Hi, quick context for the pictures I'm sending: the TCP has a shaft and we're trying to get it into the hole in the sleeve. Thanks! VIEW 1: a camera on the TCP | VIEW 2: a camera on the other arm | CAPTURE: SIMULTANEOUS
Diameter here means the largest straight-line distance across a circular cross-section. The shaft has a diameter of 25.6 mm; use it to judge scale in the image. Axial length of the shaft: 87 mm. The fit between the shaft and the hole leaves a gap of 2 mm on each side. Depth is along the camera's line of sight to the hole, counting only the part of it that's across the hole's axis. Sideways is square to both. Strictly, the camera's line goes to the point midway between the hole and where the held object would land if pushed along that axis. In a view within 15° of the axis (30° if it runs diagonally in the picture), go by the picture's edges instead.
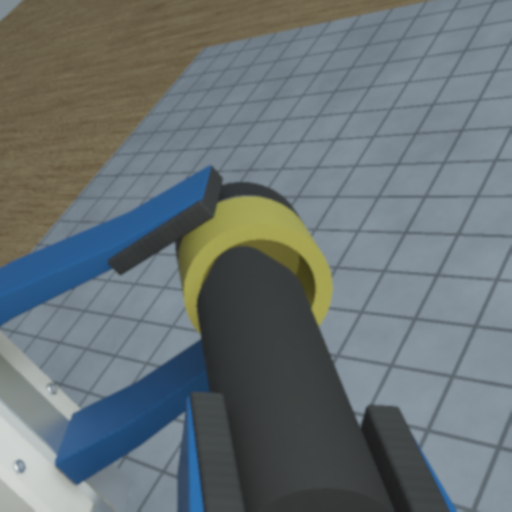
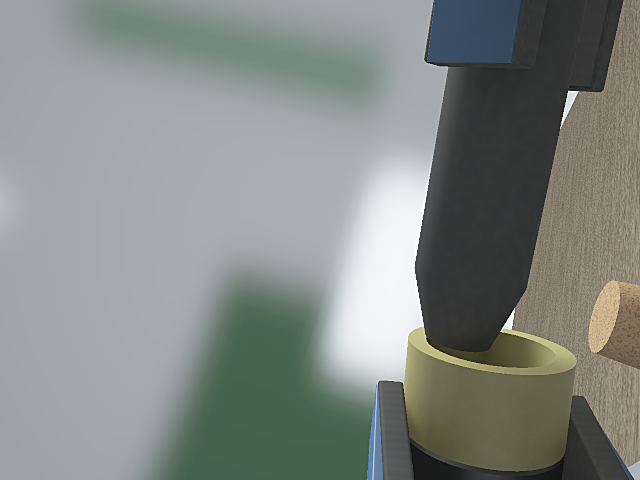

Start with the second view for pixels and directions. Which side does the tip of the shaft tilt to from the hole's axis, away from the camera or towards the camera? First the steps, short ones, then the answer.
If it were straight, the shaft would be seen about 74° from end-on
It's seen about 72° from end-on
Its tail end leans 74 - 72 = 2° towards the camera, so its tip points away from the camera
So: away

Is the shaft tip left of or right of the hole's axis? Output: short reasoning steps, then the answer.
Tip at [457, 339], hole at [489, 345]
Gap along the axis ≈ 0.9 mm
Pushed straight in, it lands at [457, 342]
Its miss has a component of 32.5 px left
Scale that way ≈ 4.39 px/mm
Offset = 32.5 / 4.39 = 7.4 mm
So: left

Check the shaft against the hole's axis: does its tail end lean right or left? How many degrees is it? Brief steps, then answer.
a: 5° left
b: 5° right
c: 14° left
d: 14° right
Tip at [457, 339]
50 mm back along its center line: [497, 126]
If it were straight, that would be at [479, 125]
The difference has a component of 18.8 px right
At about 4.64 px/mm, that's 18.8 / 4.64 = 4.1 mm
Its tail end leans asin(4.1 / 50) = 5° that way, so its tip points left
So: b
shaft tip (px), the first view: [241, 272]
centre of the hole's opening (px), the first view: [257, 292]
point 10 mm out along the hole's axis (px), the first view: [264, 310]
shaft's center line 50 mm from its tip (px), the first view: [276, 398]
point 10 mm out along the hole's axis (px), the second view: [493, 304]
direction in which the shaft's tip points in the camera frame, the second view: [-0.13, 0.97, 0.19]
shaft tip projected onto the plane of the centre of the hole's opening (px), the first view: [240, 271]
